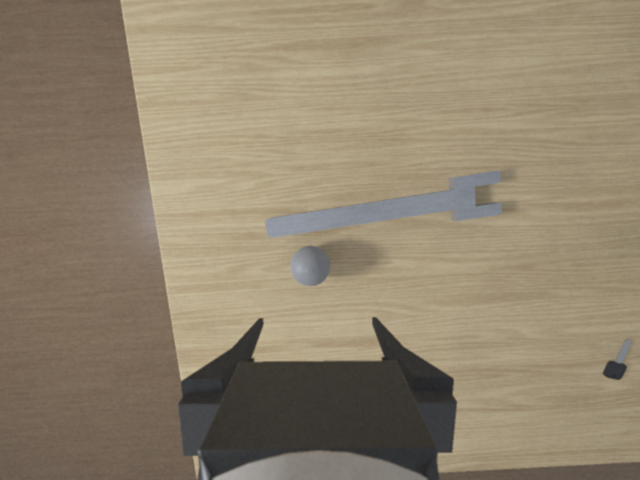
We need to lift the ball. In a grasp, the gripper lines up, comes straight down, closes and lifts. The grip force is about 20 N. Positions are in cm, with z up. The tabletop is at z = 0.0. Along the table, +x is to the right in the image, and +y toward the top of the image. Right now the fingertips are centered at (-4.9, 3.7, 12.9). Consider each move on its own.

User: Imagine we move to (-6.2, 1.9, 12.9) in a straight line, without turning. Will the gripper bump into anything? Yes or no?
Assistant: No

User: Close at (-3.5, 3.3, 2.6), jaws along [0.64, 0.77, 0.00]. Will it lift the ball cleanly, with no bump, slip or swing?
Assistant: No.

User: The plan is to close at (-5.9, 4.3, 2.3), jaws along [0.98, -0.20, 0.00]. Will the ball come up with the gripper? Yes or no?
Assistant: Yes

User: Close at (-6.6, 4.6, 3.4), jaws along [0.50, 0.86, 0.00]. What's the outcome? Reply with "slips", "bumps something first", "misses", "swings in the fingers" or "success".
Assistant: slips

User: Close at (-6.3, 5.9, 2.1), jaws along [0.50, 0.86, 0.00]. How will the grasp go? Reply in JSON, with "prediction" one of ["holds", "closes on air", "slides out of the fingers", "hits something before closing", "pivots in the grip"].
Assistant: {"prediction": "slides out of the fingers"}

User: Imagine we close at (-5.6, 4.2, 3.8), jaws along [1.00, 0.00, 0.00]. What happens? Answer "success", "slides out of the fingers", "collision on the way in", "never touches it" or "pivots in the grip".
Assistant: slides out of the fingers

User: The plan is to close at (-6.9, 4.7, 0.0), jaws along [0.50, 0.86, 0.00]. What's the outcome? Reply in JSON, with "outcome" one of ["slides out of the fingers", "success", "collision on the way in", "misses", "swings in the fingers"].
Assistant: {"outcome": "collision on the way in"}
